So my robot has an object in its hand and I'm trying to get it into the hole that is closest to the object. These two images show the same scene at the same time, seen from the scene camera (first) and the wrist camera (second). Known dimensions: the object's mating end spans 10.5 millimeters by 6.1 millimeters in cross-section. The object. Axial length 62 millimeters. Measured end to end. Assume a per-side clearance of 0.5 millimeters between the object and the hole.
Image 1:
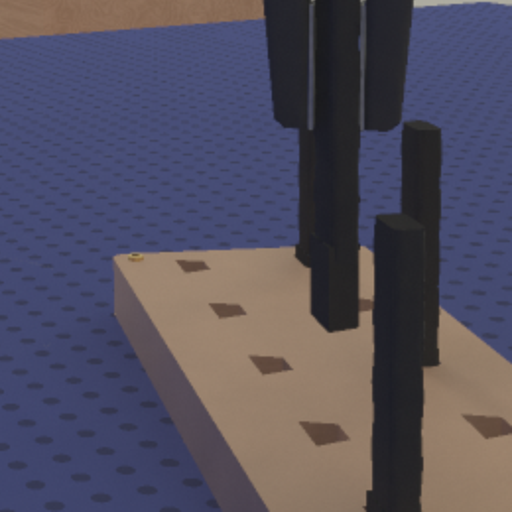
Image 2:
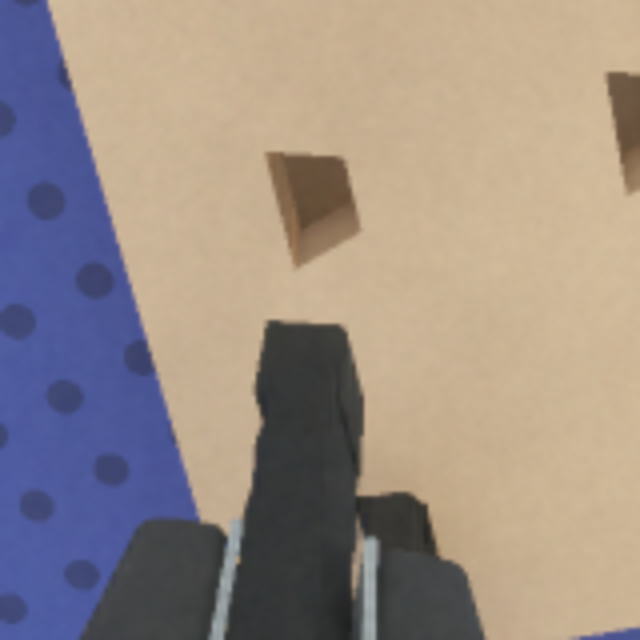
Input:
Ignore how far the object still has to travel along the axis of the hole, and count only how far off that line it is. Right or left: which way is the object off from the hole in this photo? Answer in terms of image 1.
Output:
It's off to the right.
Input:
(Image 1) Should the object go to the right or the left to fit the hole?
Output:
It should go to the left.
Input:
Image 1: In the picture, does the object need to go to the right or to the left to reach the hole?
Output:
It needs to go to the left.
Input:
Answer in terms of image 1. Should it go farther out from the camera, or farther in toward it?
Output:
Farther out from the camera, 6.9 mm.
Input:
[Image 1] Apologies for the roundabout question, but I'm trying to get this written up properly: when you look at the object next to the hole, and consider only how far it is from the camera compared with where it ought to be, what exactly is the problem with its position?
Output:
It's too close to the camera
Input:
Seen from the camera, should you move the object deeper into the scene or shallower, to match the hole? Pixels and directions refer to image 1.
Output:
Deeper
